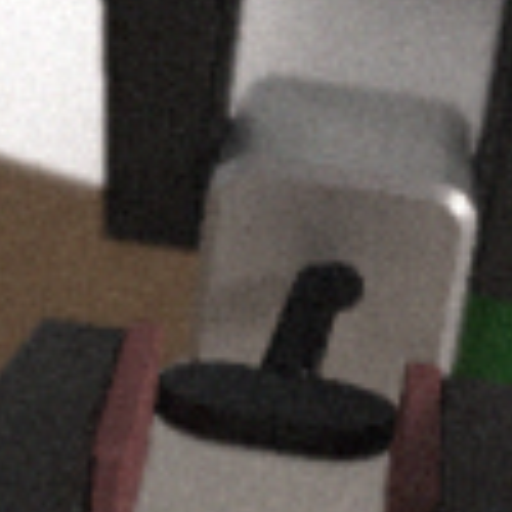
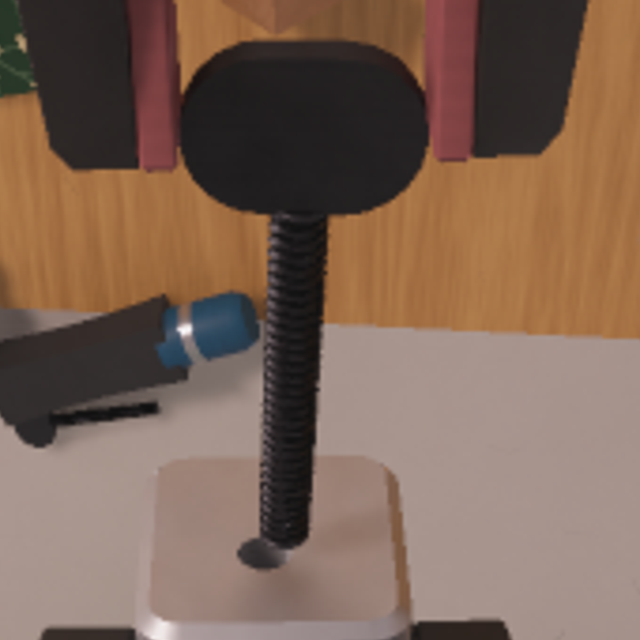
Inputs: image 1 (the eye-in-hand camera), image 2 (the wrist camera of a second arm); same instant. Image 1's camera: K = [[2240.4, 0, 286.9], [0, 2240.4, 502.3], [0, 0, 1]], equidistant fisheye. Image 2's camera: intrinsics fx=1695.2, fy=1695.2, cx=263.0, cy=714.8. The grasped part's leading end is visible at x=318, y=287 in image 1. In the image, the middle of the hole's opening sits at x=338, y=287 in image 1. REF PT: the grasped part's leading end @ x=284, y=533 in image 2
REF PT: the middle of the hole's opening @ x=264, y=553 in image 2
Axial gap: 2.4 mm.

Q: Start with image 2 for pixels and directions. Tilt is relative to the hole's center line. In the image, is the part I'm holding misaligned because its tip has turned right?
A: No
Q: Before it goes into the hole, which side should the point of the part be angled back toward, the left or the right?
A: It should be angled back toward the right.
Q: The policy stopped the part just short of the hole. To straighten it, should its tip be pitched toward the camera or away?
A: Its tip should be pitched toward the camera.
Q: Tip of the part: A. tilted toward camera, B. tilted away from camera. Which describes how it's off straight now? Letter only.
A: B
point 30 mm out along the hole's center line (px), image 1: x=316, y=447
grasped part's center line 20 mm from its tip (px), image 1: x=295, y=352
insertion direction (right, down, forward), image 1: [0.07, -0.44, 0.90]
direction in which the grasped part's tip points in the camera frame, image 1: [0.09, -0.32, 0.94]
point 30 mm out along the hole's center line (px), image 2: x=257, y=192
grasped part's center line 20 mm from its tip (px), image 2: x=294, y=322
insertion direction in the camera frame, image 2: [0.02, 0.72, 0.69]
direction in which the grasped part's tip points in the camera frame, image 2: [-0.02, 0.63, 0.78]
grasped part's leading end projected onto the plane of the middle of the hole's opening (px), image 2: x=284, y=557
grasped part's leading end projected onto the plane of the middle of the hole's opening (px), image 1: x=319, y=276
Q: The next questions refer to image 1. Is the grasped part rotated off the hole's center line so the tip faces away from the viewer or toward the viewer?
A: away
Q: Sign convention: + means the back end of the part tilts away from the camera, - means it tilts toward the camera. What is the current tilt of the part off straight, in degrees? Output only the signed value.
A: -7
